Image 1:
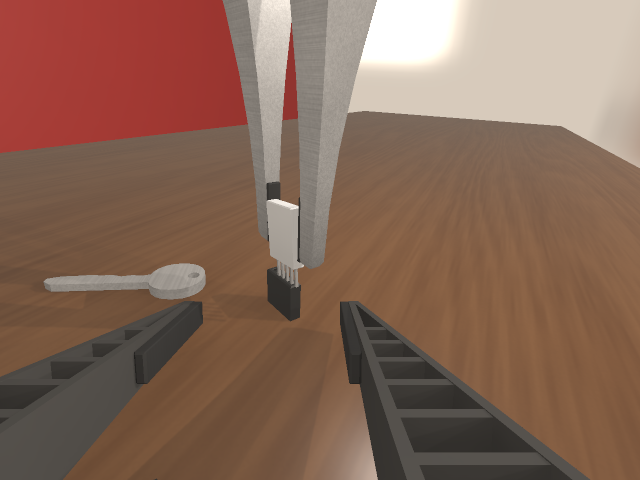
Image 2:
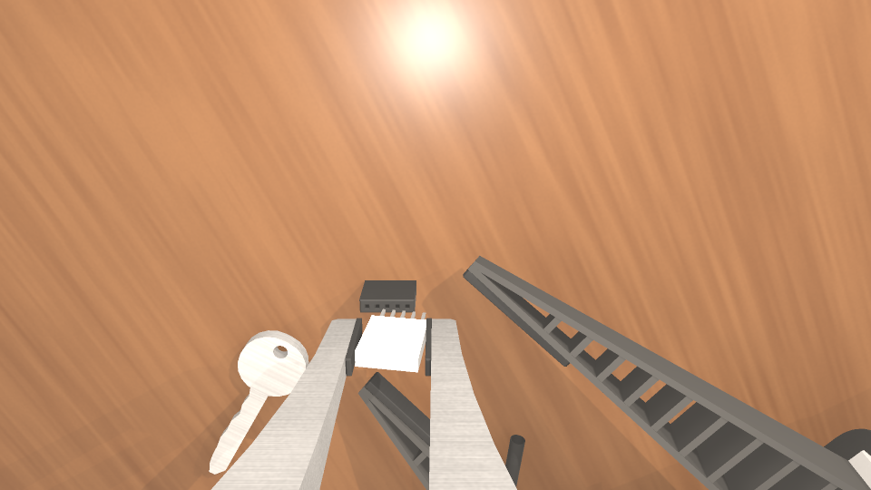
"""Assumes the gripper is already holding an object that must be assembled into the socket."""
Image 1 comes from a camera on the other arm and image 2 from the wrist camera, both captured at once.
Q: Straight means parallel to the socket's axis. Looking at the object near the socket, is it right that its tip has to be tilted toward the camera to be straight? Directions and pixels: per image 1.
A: No
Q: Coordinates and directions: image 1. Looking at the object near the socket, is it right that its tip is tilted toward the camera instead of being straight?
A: Yes
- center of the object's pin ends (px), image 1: (287, 280)
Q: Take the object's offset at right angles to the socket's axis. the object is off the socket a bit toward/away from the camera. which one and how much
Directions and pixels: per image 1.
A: toward, 4 mm
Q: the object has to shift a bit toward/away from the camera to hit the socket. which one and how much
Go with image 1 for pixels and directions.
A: away, 4 mm
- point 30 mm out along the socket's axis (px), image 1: (283, 182)
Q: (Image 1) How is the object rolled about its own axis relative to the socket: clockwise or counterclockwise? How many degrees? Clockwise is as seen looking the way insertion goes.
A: clockwise, 2 degrees
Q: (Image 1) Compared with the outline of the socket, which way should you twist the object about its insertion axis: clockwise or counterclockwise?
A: Twist it counterclockwise.
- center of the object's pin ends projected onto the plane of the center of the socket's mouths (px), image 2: (404, 310)
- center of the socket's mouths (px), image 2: (387, 306)
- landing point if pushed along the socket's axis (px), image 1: (287, 282)
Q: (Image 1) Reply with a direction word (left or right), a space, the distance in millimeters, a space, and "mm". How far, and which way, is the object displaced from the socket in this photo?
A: right 1 mm
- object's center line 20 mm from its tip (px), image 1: (283, 216)
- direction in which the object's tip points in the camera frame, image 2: [0.11, -0.33, 0.94]
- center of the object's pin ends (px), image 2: (404, 312)
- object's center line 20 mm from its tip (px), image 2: (389, 353)
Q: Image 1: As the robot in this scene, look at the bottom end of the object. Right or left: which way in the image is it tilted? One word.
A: right
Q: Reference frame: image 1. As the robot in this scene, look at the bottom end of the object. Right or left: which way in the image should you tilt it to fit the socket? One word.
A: left
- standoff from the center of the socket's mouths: 1 mm
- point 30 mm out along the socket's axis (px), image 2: (375, 371)
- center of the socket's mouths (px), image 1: (283, 275)
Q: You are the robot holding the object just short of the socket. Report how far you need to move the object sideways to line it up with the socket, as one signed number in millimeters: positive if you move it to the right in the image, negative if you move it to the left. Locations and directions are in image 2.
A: -4 mm
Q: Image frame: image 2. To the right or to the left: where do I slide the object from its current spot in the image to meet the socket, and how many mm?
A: To the left, 4 mm
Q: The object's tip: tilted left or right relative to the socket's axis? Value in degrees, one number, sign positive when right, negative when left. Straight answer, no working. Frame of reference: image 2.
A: +6
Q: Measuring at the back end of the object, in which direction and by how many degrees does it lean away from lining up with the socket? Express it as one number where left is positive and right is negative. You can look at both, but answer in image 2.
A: +6°
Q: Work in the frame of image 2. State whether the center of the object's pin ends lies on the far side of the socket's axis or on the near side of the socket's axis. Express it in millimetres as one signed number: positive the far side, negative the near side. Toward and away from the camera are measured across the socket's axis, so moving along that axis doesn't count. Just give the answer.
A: +1
